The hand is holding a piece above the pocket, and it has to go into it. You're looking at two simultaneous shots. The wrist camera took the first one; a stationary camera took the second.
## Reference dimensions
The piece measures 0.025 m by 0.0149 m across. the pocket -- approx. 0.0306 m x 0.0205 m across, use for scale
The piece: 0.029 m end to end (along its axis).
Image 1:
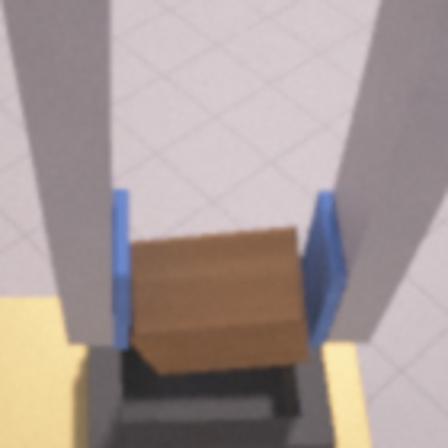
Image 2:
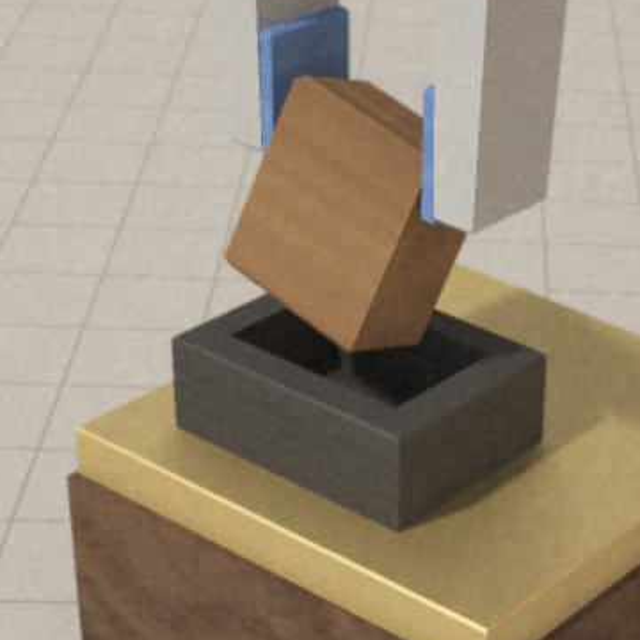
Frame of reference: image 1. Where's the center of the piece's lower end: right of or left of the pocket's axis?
right
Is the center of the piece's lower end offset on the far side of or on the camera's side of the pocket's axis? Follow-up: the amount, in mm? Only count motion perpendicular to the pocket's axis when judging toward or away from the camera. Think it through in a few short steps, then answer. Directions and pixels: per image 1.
Image 1: lower end at [231, 326], pocket at [208, 366]
Image 2: lower end at [319, 306], pocket at [360, 344]
Let g be the gap along the axis, d the offset away from image 1's camera, and s the offset to the right in image 1
s ≈ 2.7 mm
In image 1 it looks 7.4 mm out along the axis: 0.5 g + 0.87 d - 0.01 s = 7.4
In image 2 it looks 5.3 mm out along the axis: 0.88 g - 0.27 d + 0.39 s = 5.3
Solving: g = 6.3 mm, d = 4.9 mm
Final answer: 4.9 mm to the far side
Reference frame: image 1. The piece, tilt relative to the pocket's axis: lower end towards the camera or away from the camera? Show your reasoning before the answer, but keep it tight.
Lower end at [231, 326]
20 mm back along its center line: [219, 297]
If it were straight, that would be at [244, 257]
The difference has a component of 38.2 px towards the camera
At about 5.38 px/mm, that's 38.2 / 5.38 = 7.1 mm
Its upper end leans asin(7.1 / 20) = 21° that way, so its lower end points away from the camera
Final answer: away
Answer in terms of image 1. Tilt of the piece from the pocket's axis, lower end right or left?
right
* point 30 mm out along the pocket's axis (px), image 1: [225, 266]
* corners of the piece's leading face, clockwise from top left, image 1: [163, 295], [296, 283], [302, 358], [166, 369]
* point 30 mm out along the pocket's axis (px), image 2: [359, 146]
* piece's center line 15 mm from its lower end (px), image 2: [359, 210]
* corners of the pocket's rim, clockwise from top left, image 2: [229, 335], [328, 286], [490, 354], [394, 408]
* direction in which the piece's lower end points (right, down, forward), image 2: [-0.42, 0.84, 0.35]
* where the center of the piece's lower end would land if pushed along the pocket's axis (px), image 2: [319, 346]
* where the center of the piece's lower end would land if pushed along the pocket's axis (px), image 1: [228, 345]
